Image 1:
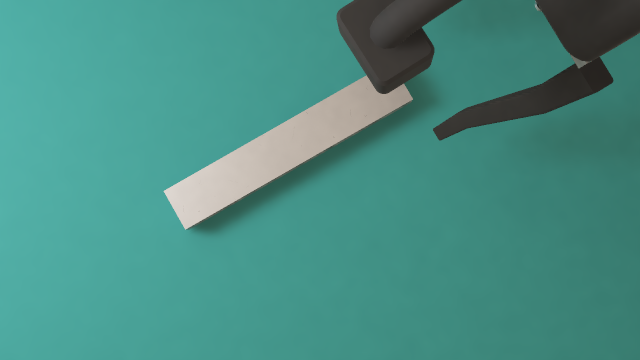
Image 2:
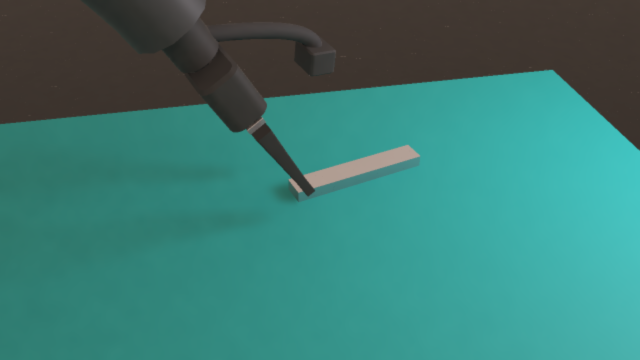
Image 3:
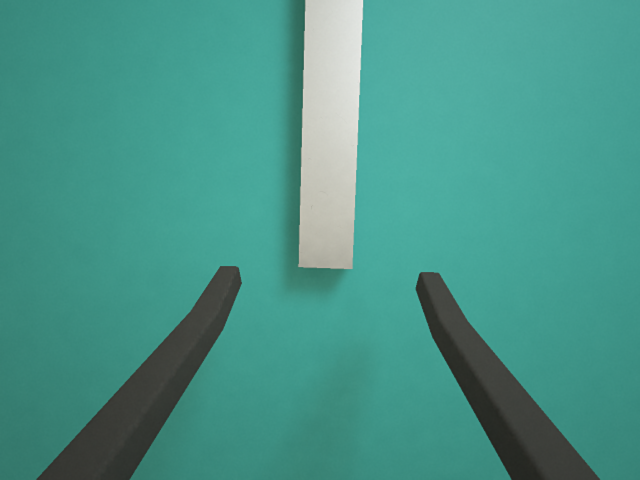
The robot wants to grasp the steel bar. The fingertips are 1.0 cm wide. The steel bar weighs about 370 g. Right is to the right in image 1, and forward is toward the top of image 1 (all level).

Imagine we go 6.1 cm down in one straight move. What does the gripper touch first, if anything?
The table
